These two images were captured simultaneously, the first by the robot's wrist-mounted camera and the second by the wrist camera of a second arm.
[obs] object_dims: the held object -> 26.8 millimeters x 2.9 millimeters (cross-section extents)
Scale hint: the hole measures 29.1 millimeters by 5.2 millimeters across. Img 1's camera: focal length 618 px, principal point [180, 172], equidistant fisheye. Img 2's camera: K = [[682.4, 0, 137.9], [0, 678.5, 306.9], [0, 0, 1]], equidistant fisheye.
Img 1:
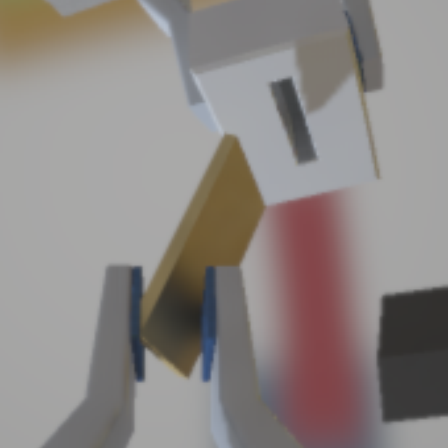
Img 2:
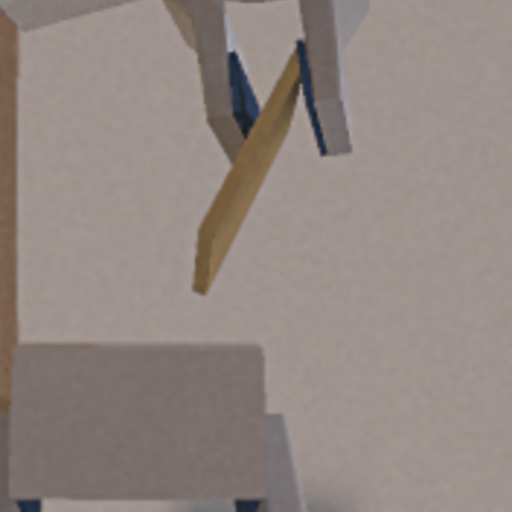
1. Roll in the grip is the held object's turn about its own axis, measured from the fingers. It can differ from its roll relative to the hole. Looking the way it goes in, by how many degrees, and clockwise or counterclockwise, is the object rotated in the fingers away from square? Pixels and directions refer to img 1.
It's rotated 21° counterclockwise away from square.
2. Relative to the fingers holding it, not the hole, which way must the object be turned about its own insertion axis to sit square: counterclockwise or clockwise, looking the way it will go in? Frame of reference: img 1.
Clockwise
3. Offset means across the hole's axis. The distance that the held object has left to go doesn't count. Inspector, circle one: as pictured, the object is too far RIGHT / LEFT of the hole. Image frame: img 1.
Left
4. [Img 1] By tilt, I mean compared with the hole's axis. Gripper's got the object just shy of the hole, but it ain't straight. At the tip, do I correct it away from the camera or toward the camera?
Away
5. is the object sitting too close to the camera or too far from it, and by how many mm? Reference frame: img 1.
too close to the camera, 5 mm
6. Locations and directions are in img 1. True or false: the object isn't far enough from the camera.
True
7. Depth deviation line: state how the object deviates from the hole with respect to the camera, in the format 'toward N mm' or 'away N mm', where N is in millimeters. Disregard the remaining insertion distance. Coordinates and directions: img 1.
toward 5 mm
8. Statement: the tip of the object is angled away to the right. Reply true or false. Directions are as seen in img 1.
true
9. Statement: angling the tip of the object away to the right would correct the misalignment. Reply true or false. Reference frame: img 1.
false
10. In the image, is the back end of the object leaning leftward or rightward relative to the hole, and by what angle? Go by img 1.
Leftward, 27°
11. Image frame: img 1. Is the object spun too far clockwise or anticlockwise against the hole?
clockwise
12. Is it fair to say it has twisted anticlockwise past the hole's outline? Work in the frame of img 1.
No
